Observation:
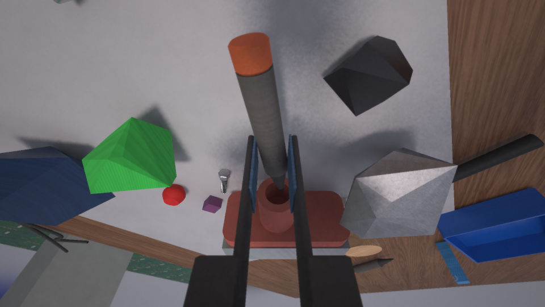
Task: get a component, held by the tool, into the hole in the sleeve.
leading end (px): (281, 192)
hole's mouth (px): (277, 192)
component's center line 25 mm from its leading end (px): (277, 172)
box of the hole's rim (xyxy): [265, 182, 290, 204]
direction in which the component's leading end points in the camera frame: [0.15, 0.67, 0.72]
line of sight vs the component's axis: 32°
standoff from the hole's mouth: 8.6 mm
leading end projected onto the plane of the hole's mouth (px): (281, 198)
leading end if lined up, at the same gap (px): (278, 186)

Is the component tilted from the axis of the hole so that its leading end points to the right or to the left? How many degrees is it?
9° right

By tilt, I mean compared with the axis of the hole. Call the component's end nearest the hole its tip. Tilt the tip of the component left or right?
Left

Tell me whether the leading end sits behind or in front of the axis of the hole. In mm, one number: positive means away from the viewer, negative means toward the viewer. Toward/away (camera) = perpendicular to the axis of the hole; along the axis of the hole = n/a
-4.5

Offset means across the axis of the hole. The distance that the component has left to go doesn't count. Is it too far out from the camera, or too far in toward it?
Too far in toward the camera, 4.5 mm.
